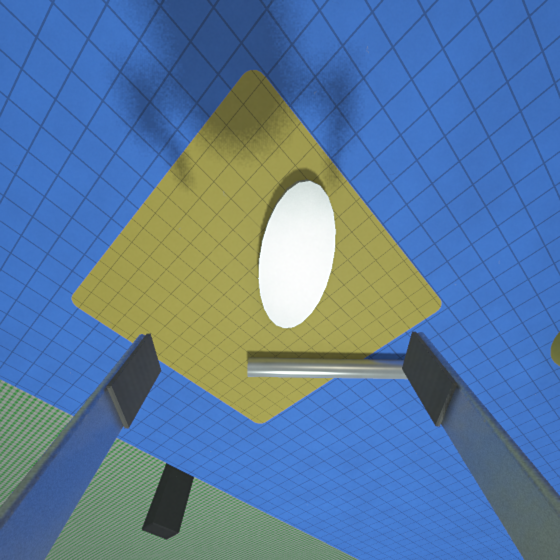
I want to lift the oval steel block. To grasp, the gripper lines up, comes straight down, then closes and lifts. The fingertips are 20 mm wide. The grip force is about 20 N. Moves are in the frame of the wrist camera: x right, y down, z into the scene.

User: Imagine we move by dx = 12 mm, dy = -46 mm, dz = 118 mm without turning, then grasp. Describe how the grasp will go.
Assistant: It's held firmly, and lifts cleanly.

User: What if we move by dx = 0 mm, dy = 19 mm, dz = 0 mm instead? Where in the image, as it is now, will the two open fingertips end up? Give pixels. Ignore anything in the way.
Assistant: (156, 399) and (406, 398)

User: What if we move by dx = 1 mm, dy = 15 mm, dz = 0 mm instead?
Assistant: (158, 389) and (408, 387)

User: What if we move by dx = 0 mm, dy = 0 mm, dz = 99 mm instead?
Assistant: (217, 316) and (343, 315)

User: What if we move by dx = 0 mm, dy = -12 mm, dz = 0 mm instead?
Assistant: (156, 323) and (406, 321)
